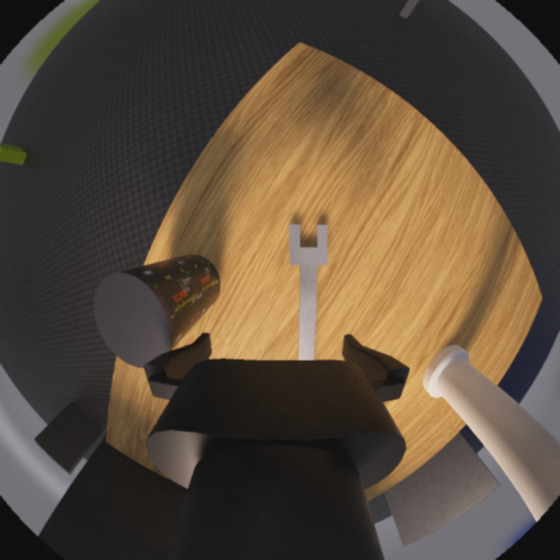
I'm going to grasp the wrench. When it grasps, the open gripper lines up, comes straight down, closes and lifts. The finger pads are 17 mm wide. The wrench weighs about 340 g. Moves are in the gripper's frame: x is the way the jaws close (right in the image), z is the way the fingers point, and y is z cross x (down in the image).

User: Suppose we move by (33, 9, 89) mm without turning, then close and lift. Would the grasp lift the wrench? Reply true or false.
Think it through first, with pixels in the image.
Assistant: Open fingertips: (264, 314) and (348, 314)
Their height above the table: 5 mm
Way in: clear.
The fingers overlap it by 5 mm from their tips.
Width at the pads: 17 mm
Once gripped, the pads press on it head-on.
Weight: about 340 g
Center of mass: (307, 314), 1 mm horizontally from the middle of where it's gripped
The pads can hold that.
Answer: true
